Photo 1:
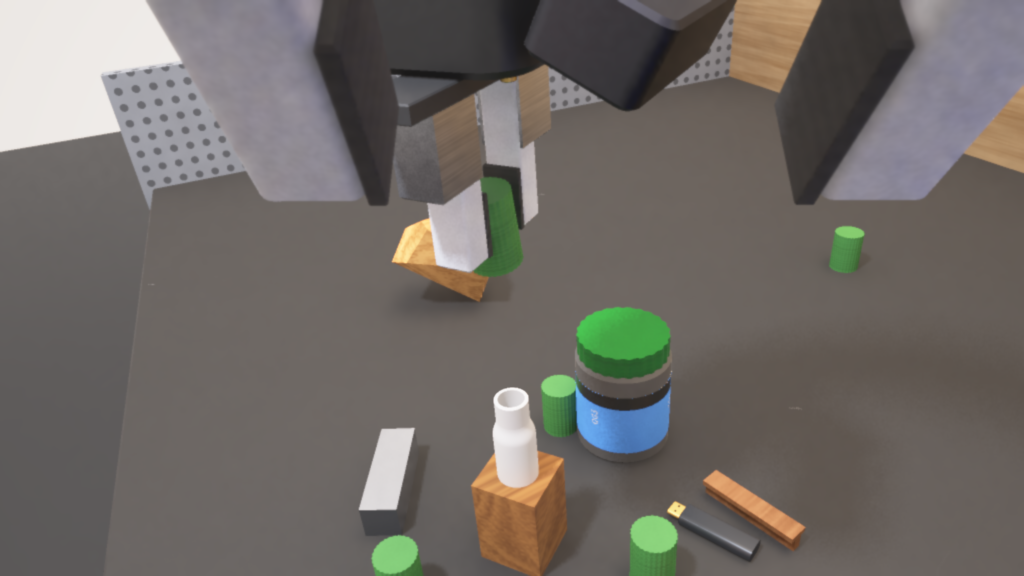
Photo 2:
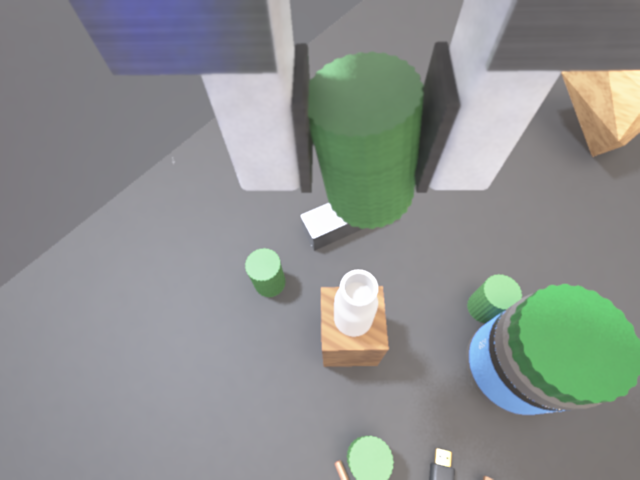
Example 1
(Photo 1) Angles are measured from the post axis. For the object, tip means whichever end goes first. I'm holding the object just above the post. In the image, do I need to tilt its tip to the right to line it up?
No
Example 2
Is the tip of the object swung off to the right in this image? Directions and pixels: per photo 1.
Yes.
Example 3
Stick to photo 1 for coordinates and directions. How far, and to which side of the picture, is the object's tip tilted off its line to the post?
5.2° to the right
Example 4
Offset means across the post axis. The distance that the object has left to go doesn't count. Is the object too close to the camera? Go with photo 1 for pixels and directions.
Yes.
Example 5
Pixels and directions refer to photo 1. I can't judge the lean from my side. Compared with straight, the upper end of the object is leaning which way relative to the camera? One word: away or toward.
toward
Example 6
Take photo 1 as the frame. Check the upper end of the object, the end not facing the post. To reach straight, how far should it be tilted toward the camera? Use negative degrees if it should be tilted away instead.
-6.0°
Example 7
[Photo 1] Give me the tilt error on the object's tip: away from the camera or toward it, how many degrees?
Away from the camera, 6.0°
